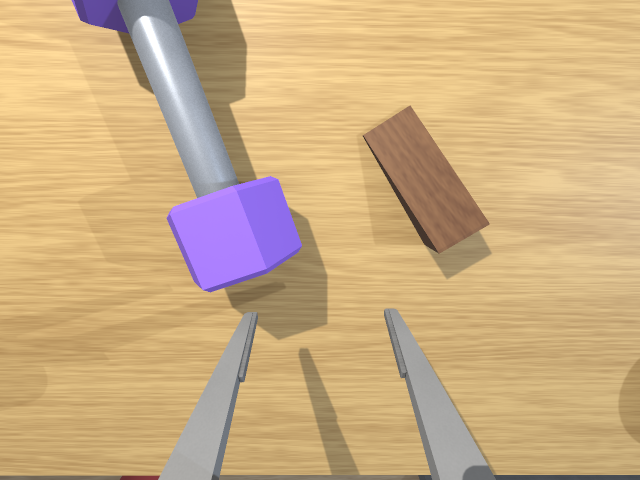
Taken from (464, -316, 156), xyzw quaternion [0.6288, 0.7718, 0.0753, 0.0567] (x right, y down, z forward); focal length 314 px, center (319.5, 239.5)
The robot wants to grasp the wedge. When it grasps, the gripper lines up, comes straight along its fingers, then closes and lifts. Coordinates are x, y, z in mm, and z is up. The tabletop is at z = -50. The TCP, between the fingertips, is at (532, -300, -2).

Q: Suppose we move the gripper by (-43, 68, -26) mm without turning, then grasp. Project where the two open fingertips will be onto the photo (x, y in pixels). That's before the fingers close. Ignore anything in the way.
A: (388, 251) and (500, 249)

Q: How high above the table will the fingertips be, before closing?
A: 21 mm

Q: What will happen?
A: It slips out as the fingers close.

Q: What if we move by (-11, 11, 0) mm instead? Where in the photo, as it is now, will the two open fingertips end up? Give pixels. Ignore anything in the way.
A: (280, 298) and (408, 295)
